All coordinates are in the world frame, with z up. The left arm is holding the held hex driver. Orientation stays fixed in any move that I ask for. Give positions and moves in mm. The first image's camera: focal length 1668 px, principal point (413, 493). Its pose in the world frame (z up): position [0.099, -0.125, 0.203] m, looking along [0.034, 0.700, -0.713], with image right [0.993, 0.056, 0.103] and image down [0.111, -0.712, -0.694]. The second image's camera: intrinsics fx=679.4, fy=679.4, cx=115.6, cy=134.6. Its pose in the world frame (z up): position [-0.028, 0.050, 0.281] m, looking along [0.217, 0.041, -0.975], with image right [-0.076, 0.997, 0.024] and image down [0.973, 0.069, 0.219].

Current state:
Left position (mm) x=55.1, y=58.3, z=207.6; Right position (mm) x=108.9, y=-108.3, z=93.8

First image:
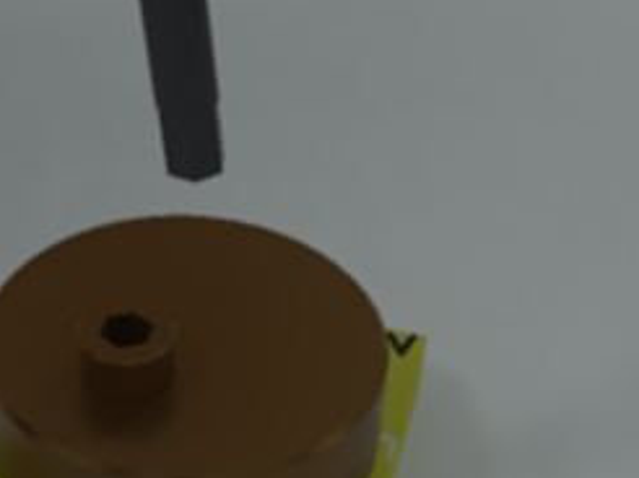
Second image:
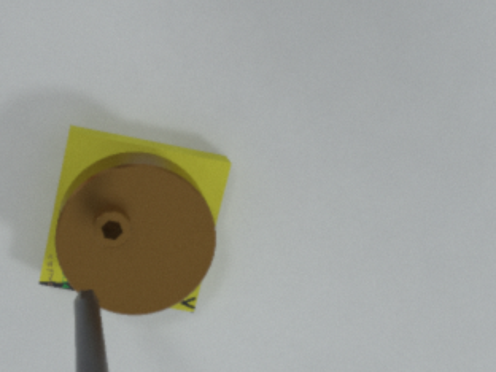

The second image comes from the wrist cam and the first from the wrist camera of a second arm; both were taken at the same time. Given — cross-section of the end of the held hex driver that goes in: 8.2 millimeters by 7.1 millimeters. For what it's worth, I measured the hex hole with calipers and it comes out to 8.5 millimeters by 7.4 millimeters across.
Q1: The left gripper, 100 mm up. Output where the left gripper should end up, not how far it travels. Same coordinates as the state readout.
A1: x=55.1, y=58.3, z=307.6
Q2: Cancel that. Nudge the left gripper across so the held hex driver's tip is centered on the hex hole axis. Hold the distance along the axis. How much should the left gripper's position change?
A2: x=-11.2, y=8.2, z=0.0
